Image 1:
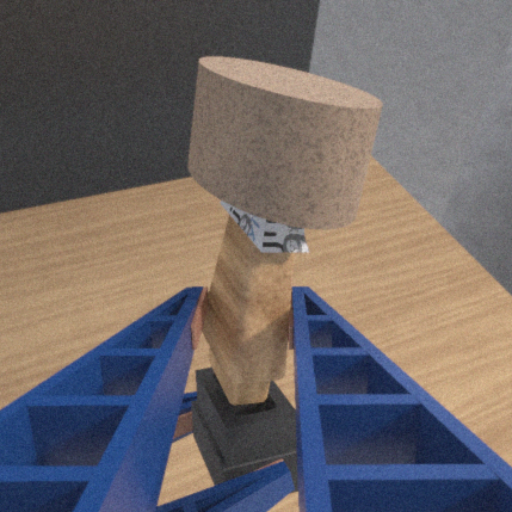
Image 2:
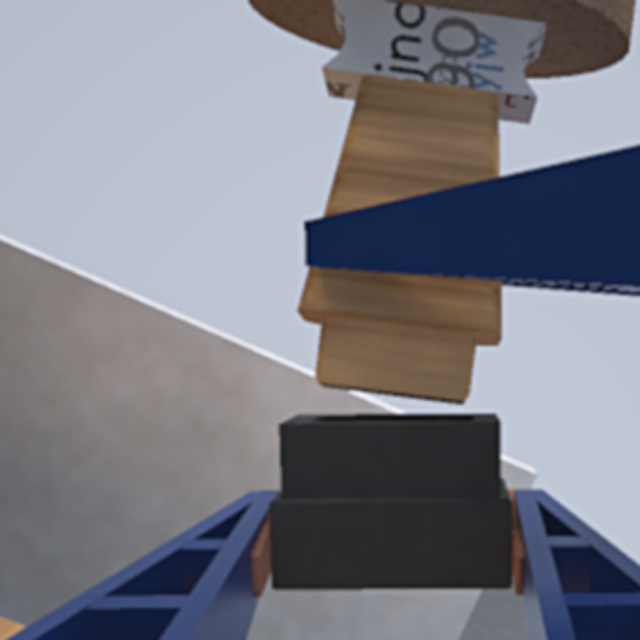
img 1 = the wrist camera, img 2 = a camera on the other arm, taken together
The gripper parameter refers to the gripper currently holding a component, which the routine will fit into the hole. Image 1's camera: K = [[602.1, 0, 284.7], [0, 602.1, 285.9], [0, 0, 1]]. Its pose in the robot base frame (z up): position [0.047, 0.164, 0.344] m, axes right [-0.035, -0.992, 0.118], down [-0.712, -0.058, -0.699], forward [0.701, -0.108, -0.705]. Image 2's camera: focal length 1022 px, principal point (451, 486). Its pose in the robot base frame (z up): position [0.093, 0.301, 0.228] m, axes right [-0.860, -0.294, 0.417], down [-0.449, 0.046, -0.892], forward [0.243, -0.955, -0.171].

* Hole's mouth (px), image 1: (243, 389)
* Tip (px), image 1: (235, 379)
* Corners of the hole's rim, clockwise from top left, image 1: (211, 373), (249, 366), (278, 408), (236, 417)
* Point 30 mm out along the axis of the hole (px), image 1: (240, 287)
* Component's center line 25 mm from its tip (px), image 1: (249, 297)
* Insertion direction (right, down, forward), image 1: [0.00, 0.93, 0.36]
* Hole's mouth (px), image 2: (393, 417)
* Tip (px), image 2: (392, 394)
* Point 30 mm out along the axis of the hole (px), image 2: (390, 214)
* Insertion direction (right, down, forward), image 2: [0.01, 0.99, 0.14]
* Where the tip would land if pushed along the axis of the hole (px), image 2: (392, 419)
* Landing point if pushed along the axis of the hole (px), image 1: (236, 391)
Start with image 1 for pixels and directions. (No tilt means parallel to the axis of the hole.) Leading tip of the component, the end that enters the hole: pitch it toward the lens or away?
Toward the lens
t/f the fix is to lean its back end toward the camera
false
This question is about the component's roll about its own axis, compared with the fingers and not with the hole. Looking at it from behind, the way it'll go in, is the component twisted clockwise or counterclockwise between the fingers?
counterclockwise
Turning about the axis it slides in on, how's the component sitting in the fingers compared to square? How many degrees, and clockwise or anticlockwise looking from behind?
22 degrees anticlockwise
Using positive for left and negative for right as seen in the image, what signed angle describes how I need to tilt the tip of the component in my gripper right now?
-10°
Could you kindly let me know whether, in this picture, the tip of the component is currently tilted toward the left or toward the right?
The tip is tilted toward the left.
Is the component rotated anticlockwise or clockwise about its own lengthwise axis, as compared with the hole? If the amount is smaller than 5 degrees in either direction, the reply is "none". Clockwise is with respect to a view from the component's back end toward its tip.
none
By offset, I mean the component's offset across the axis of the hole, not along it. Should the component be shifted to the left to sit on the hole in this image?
No
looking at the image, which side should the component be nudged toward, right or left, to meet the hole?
right
